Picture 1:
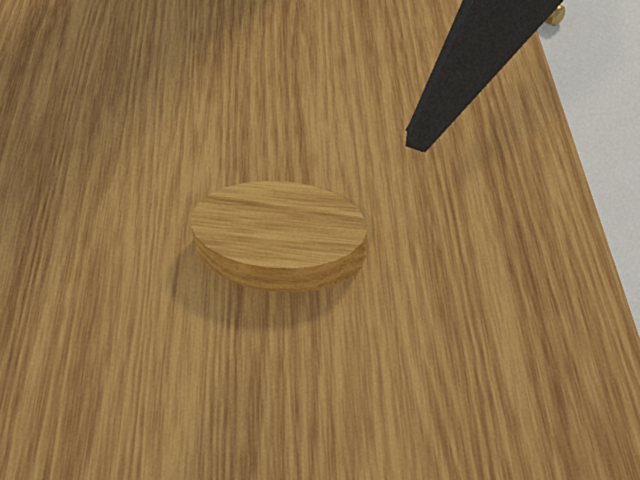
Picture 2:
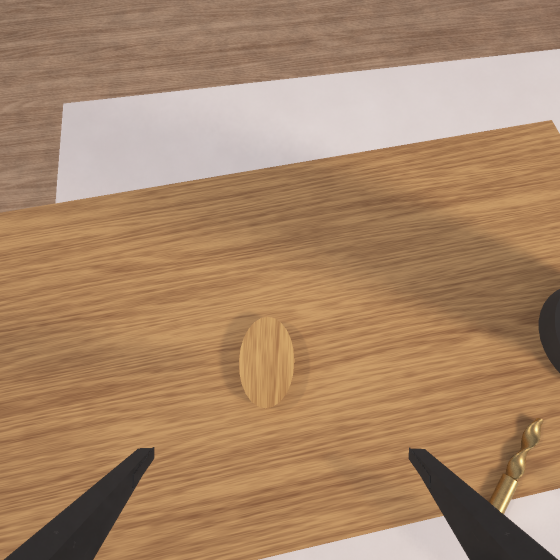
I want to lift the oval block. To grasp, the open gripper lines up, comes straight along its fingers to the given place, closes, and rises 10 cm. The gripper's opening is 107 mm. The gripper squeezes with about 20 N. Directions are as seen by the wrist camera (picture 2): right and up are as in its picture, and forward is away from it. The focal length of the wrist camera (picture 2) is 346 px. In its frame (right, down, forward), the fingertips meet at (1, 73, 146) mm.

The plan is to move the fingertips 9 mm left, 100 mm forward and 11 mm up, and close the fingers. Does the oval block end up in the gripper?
No
